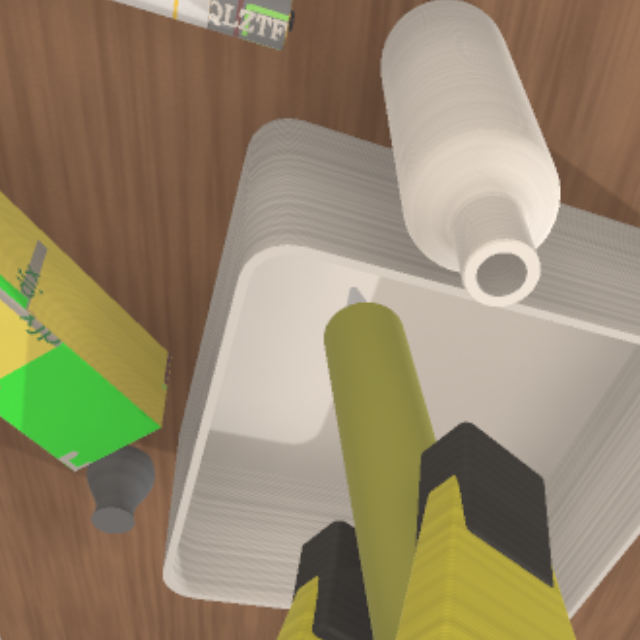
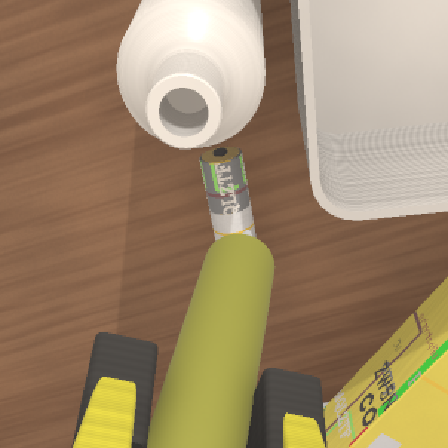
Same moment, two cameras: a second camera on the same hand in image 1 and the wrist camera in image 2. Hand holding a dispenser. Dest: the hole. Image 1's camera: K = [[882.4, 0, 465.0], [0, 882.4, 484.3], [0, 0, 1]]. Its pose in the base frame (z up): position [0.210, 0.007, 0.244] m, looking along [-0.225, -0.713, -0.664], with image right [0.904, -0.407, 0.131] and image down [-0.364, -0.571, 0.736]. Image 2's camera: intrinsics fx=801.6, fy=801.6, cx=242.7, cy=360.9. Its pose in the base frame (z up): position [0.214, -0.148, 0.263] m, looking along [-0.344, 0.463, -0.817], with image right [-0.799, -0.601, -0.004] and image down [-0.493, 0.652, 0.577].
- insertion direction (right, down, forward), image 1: [-0.13, -0.74, 0.66]
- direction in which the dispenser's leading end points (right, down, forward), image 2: [0.11, -0.55, 0.83]
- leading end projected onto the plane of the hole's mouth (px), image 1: [353, 282]
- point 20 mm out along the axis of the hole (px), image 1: [518, 338]
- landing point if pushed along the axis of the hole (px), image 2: [247, 228]
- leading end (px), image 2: [247, 233]
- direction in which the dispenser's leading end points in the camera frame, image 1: [-0.21, -0.67, 0.71]

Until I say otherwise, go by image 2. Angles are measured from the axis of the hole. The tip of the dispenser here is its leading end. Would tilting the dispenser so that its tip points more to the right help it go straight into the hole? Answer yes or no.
no
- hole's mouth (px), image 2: [183, 112]

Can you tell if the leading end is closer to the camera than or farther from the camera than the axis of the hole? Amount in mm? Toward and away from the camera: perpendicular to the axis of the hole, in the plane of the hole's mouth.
farther, 25 mm

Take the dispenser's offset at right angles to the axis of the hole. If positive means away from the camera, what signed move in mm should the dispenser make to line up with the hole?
-25 mm
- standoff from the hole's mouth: 3 mm
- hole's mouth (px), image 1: [501, 275]
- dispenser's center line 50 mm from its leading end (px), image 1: [392, 459]

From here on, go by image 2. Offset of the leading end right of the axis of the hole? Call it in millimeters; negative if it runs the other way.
16
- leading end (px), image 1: [353, 290]
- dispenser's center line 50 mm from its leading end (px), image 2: [218, 354]

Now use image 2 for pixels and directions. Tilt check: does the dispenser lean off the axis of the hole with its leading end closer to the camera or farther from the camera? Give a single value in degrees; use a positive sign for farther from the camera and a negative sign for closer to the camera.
1.3
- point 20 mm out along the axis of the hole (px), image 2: [176, 147]

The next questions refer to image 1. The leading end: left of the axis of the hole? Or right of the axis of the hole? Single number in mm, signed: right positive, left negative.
-29

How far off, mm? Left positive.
29 mm

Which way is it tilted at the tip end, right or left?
left
